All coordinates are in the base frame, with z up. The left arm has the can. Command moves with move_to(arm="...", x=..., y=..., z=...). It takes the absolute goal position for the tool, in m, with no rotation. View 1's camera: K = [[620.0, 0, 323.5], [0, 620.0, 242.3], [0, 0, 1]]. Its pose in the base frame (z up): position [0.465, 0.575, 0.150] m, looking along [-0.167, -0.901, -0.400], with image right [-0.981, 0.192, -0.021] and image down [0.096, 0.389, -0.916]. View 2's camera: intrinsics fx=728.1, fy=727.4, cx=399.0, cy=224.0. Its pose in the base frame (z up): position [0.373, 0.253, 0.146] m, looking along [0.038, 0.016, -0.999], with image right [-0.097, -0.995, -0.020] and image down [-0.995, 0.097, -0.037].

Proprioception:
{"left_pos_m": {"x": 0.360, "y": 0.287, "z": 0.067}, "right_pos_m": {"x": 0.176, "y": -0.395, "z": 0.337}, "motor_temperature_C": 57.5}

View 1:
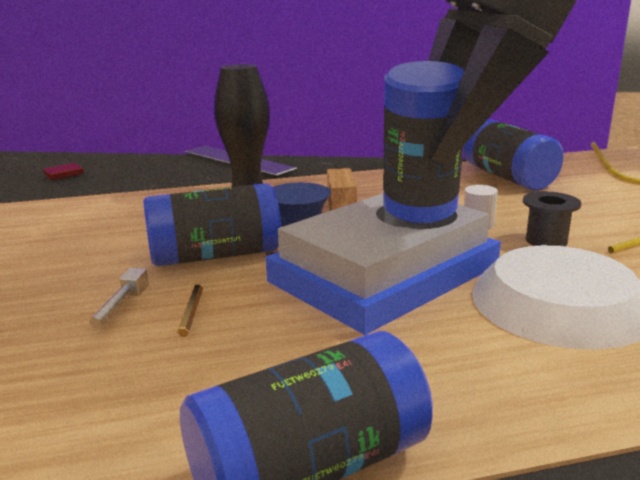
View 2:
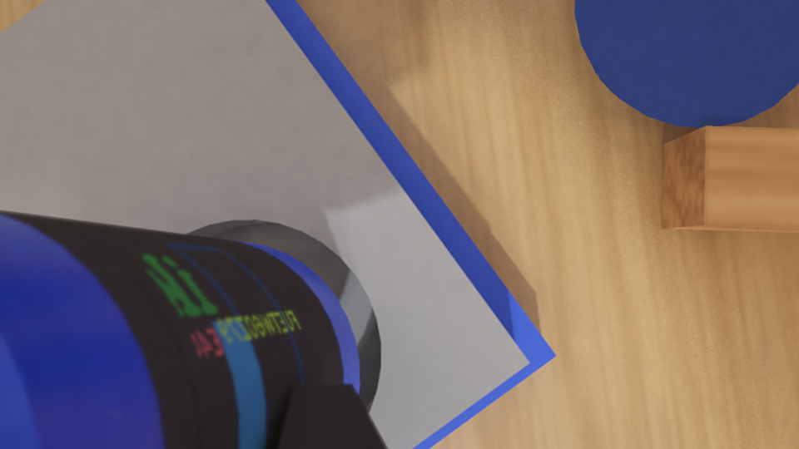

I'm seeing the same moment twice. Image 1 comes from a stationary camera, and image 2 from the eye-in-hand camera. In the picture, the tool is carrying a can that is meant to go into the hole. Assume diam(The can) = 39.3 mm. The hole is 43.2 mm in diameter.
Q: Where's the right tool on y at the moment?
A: -0.395

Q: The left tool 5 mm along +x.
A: move_to(arm="left", x=0.365, y=0.287, z=0.067)

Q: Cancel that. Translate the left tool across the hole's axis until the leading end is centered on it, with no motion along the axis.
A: move_to(arm="left", x=0.362, y=0.287, z=0.067)
